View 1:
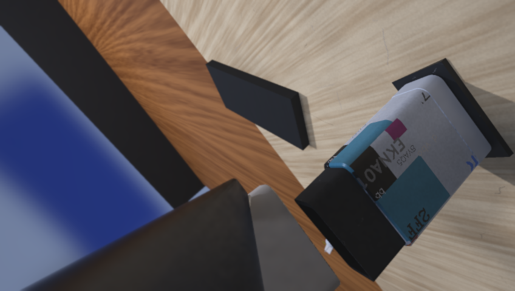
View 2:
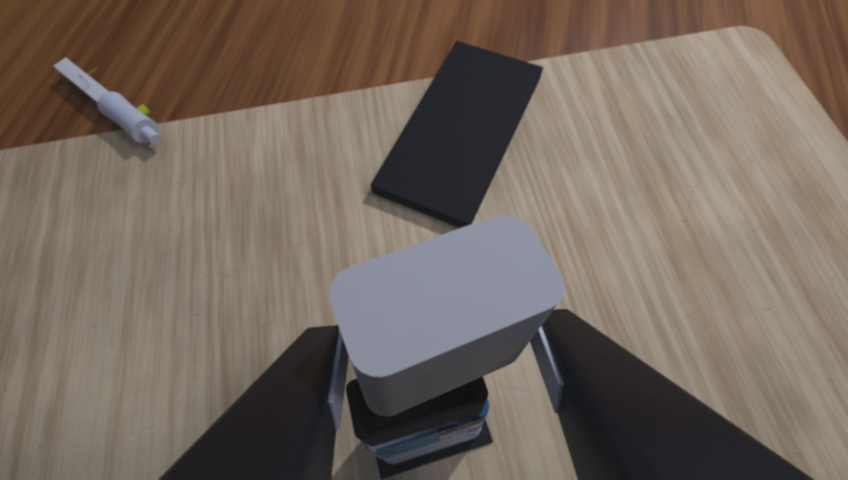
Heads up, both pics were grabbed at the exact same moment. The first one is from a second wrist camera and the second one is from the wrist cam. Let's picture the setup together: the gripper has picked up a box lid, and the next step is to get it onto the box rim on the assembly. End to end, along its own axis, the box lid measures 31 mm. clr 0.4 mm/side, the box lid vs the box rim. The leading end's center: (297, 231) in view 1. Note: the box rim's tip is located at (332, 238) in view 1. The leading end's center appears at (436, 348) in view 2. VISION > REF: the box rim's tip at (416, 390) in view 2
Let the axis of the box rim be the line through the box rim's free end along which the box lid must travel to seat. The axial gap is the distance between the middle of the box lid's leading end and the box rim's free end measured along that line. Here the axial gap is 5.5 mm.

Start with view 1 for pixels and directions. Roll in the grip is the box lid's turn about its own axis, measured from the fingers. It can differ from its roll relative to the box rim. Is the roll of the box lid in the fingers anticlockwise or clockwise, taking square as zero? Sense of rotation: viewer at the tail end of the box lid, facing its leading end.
anticlockwise

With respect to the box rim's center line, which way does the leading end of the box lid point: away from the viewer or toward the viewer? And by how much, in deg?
away, 2 degrees

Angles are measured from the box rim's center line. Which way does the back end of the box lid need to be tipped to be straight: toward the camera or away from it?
The back end needs to be tipped away from the camera.

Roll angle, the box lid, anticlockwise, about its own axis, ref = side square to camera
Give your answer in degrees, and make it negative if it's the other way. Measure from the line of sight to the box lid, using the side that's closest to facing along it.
-17

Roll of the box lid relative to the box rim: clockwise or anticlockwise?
anticlockwise

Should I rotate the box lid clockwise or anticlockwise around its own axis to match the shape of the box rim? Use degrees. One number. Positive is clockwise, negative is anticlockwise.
7

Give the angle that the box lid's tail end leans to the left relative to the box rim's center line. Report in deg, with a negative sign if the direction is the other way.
5

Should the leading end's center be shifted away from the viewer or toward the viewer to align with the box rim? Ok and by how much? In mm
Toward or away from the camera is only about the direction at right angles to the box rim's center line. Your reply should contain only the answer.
toward, 2.4 mm

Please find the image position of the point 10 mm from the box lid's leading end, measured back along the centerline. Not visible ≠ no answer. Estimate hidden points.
(271, 252)

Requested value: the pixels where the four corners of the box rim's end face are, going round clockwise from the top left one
(292, 198), (310, 203), (376, 284), (350, 267)

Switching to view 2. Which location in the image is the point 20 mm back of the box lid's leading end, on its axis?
(443, 314)

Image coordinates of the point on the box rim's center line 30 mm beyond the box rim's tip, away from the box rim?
(403, 353)

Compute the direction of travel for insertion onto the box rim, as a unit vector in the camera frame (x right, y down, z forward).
[0.05, 0.49, 0.87]

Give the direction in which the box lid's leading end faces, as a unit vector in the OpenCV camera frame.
[-0.04, 0.51, 0.86]

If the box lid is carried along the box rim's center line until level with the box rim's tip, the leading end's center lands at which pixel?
(437, 355)

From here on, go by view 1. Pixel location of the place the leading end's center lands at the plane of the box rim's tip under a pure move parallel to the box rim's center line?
(309, 218)

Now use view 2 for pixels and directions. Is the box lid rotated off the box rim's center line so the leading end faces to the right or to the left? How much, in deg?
left, 5 degrees
